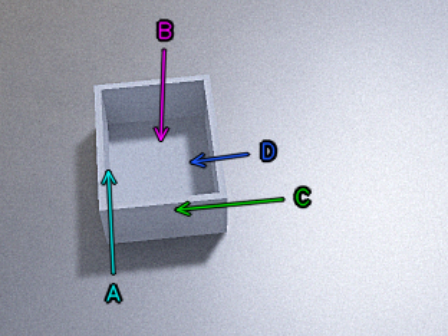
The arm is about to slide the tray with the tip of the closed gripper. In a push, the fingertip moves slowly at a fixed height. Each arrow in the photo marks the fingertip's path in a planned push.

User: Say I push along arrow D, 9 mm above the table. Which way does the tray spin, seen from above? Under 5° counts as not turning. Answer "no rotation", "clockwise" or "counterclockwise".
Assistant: no rotation
